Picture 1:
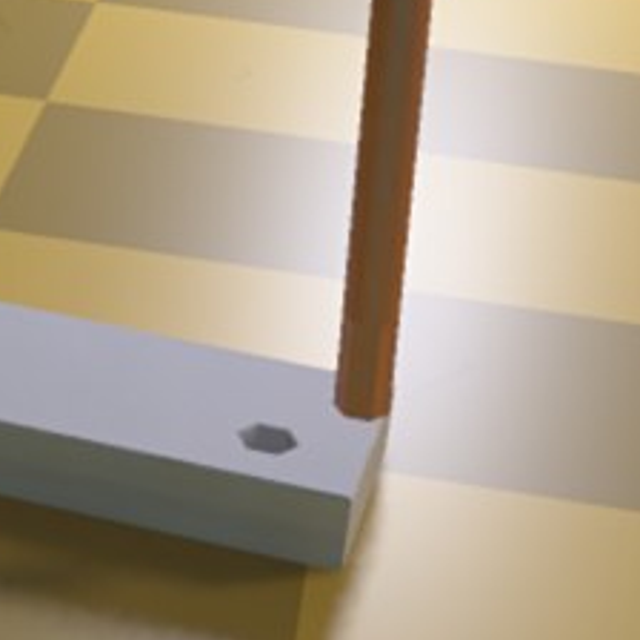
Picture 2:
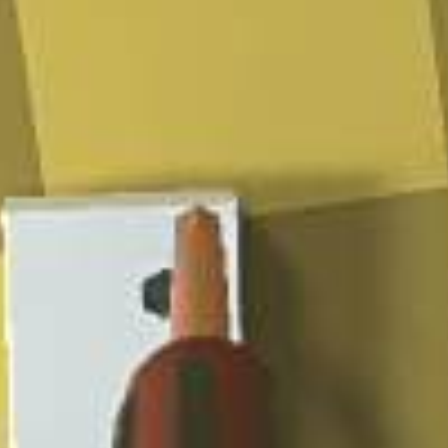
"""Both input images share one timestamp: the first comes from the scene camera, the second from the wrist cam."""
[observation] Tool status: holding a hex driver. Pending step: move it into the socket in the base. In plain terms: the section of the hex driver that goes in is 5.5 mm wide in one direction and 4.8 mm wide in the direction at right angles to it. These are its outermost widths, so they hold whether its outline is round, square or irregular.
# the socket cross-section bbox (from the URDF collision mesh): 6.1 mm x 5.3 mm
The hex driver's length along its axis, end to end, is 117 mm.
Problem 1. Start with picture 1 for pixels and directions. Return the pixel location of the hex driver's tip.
(361, 411)

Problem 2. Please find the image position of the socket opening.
(267, 438)

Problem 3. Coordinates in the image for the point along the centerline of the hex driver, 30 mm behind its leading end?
(390, 112)

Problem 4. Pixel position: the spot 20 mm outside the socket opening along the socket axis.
(291, 255)

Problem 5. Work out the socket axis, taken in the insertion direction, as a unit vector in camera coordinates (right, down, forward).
[-0.07, 0.92, 0.39]

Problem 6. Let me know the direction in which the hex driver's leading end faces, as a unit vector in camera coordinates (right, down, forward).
[-0.04, 0.95, 0.32]

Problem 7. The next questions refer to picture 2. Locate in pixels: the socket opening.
(167, 295)

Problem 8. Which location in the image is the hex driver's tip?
(198, 227)

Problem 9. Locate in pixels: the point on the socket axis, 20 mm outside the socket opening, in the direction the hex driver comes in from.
(179, 345)

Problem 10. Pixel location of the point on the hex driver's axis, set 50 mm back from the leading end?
(202, 390)

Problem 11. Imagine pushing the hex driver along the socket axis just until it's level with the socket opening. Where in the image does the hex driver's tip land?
(193, 214)

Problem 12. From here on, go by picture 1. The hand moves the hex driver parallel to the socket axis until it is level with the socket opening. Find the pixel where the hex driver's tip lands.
(352, 472)

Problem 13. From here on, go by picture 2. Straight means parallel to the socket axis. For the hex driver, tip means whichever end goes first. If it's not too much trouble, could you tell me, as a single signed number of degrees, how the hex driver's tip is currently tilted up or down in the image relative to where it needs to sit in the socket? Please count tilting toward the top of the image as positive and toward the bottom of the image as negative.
+3°

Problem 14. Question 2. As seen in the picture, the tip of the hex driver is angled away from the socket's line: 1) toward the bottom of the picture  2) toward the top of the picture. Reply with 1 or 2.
2

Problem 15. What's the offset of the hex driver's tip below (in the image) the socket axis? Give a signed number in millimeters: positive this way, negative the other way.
-9.2

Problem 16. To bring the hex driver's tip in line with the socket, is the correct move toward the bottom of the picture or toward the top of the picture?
Down

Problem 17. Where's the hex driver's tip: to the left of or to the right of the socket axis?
Right

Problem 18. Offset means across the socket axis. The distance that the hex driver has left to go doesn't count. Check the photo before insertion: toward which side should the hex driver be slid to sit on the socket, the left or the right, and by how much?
The left, 2.8 mm

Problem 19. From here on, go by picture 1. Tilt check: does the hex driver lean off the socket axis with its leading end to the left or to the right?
Right

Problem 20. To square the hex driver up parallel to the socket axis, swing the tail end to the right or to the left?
Right
